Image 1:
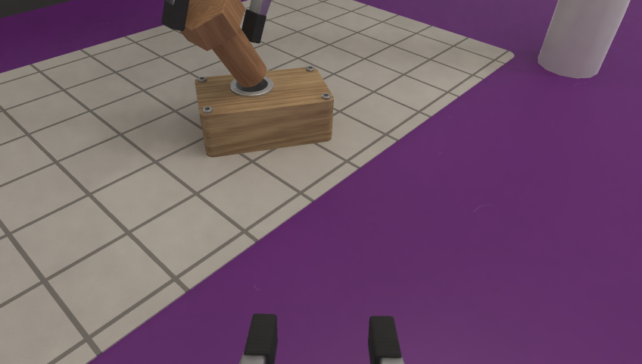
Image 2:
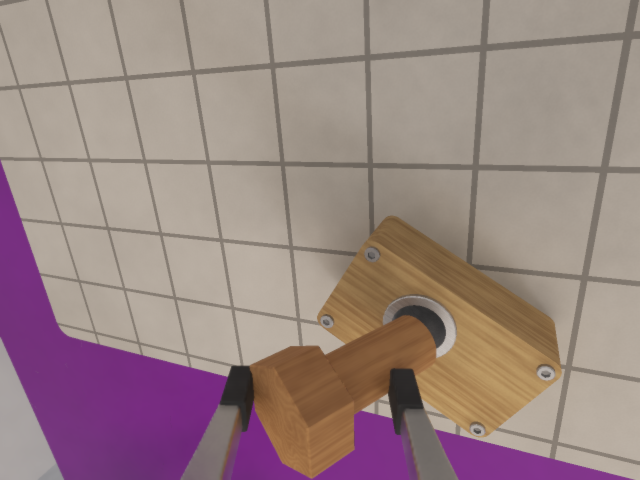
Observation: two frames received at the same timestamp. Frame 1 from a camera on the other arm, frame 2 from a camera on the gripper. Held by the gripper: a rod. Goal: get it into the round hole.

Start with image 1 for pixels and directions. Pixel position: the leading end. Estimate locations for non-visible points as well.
(251, 74)

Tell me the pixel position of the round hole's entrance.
(251, 84)

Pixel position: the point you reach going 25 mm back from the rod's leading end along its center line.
(234, 49)

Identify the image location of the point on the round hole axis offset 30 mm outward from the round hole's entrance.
(248, 43)

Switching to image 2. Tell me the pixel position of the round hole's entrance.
(418, 329)

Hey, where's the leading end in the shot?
(414, 341)

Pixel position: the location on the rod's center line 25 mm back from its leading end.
(368, 367)

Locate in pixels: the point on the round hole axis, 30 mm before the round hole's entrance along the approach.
(401, 374)

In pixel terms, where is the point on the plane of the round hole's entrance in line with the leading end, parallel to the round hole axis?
(418, 330)

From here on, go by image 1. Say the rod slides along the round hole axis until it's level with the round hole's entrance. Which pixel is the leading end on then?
(252, 84)

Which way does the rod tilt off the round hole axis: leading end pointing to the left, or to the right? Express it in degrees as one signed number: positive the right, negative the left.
24

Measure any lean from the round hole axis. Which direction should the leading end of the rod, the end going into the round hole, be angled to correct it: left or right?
left

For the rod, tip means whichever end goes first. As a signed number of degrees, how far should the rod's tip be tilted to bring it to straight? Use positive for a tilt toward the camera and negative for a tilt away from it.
+20°

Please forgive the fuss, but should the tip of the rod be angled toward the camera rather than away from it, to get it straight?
Yes

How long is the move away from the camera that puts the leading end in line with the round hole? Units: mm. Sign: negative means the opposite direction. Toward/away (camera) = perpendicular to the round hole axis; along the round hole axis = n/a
0.7

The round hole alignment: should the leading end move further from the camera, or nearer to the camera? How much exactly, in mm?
0.7 mm further

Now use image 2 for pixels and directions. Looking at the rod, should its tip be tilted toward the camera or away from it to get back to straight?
away

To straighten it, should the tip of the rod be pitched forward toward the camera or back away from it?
The tip should be pitched back away from the camera.
